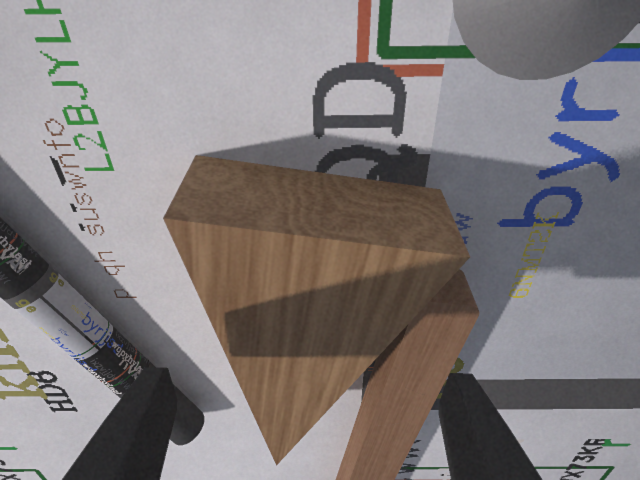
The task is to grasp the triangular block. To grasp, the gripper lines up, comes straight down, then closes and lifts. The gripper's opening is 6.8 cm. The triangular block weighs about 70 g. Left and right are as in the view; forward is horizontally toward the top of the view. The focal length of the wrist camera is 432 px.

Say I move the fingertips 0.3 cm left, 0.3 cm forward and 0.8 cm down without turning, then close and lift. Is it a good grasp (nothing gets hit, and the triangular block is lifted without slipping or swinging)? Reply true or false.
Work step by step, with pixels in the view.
Open fingertips: (168, 351) and (428, 356)
Their height above the table: 3.7 cm
Way in: clear.
Between the pads: nothing. They close 0.6 cm short of it.
Answer: false
